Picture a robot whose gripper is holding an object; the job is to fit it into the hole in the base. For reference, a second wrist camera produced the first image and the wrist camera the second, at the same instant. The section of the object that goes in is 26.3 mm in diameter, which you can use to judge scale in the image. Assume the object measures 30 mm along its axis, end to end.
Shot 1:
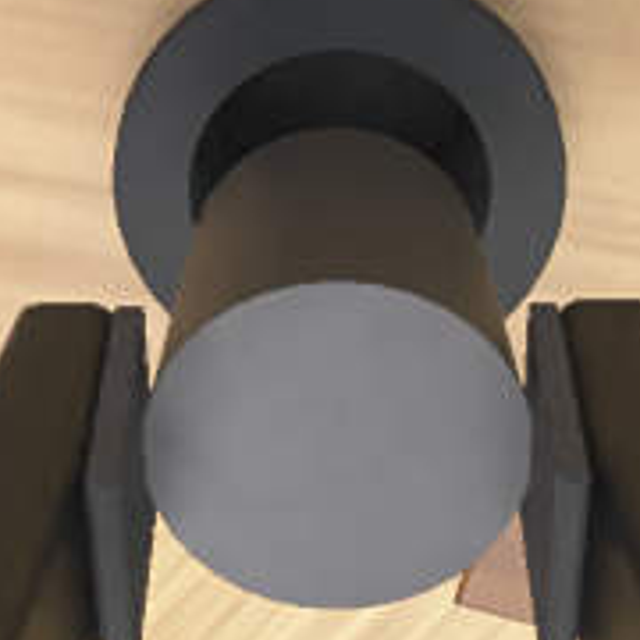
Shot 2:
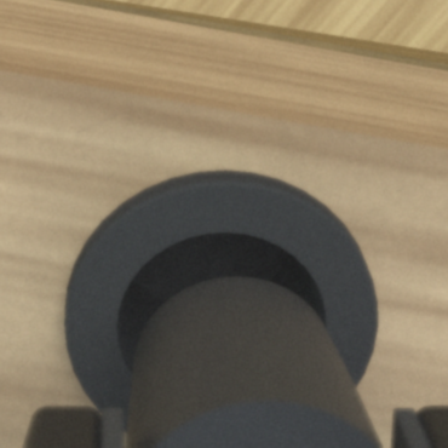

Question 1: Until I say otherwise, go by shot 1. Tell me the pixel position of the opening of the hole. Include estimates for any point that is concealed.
[340, 193]
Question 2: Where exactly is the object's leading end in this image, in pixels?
[336, 260]
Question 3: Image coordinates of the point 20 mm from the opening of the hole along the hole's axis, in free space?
[341, 302]
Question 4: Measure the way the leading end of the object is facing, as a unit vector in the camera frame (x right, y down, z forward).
[-0.01, -0.54, 0.84]
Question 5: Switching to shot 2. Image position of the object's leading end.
[233, 366]
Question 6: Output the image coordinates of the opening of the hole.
[221, 327]
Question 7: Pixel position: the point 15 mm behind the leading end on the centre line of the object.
[246, 437]
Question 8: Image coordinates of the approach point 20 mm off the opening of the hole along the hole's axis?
[236, 413]
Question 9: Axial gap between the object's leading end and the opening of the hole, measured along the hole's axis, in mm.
11.1 mm
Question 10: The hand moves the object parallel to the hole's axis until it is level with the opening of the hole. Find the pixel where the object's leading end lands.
[224, 321]
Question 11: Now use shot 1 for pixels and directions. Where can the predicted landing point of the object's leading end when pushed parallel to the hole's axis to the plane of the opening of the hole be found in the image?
[335, 202]
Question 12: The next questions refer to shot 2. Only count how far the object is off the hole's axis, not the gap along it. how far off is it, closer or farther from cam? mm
closer, 0.8 mm
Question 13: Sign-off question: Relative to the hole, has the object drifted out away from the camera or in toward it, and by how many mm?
In toward the camera, 0.8 mm
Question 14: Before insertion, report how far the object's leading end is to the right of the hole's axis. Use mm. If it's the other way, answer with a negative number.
0.6
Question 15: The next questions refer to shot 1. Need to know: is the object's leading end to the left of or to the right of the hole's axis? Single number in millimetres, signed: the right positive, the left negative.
-0.4
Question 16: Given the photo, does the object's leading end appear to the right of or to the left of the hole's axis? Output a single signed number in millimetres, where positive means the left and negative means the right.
0.4
